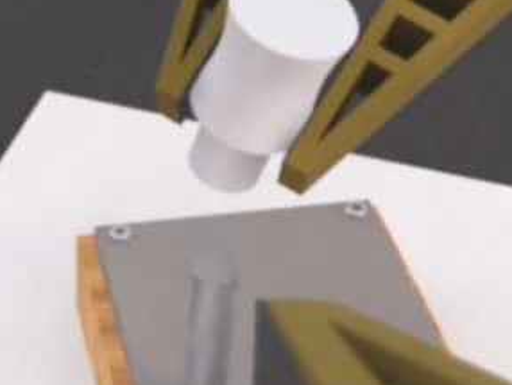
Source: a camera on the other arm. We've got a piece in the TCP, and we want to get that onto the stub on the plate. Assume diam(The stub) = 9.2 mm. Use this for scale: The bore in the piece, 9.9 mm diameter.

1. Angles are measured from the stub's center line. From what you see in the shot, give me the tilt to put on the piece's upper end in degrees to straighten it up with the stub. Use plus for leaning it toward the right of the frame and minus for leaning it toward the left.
-14°

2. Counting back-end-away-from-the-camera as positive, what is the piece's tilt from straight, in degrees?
-9 degrees

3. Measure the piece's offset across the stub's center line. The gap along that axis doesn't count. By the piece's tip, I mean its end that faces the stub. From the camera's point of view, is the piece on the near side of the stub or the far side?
The far side.

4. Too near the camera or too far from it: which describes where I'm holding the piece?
Too far from it.
